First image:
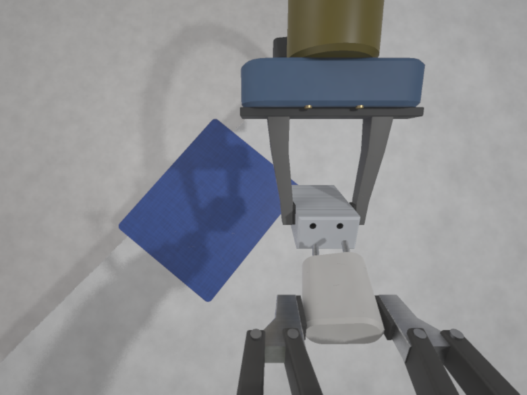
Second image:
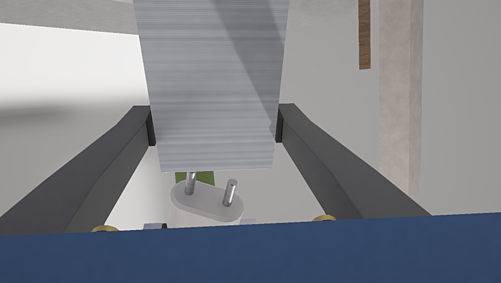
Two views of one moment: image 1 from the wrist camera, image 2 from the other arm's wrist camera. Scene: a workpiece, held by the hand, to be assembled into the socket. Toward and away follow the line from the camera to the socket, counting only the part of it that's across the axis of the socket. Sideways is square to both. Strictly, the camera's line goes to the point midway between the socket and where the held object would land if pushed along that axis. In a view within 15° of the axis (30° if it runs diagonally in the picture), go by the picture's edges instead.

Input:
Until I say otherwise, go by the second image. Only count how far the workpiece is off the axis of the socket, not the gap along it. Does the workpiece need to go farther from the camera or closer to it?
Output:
Closer to the camera, by 6 mm.
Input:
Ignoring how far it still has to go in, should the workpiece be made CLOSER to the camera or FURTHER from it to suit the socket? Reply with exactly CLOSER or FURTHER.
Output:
CLOSER
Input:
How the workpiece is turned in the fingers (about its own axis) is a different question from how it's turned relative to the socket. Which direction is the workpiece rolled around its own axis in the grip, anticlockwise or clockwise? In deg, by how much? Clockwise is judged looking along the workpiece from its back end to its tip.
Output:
Anticlockwise, 17 degrees
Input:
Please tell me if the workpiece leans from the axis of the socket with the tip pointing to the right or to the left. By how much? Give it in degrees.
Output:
Right, 9 degrees
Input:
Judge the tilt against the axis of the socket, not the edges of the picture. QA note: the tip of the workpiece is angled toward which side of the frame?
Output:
Right
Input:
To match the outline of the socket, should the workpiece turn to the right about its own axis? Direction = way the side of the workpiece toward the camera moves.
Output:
Yes
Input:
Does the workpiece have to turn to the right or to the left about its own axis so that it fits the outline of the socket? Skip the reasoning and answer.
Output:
Right
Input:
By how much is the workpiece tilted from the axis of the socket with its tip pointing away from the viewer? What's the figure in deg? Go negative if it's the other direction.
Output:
-9
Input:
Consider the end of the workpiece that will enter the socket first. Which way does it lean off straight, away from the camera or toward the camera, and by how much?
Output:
Toward the camera, 9°
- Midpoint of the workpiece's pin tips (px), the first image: (329, 244)
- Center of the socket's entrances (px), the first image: (326, 226)
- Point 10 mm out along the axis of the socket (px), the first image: (330, 233)
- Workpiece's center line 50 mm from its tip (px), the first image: (338, 311)
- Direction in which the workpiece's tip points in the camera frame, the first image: [0.15, -0.51, 0.85]
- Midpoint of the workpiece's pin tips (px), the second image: (212, 175)
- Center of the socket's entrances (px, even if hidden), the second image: (212, 162)
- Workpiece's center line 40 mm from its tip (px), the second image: (202, 222)
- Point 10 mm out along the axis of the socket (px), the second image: (213, 180)
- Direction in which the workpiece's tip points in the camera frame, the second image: [0.20, -0.69, -0.70]
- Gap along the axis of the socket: 13 mm
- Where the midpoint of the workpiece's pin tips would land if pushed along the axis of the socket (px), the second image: (211, 153)
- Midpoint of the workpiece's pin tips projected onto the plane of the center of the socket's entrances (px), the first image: (324, 234)
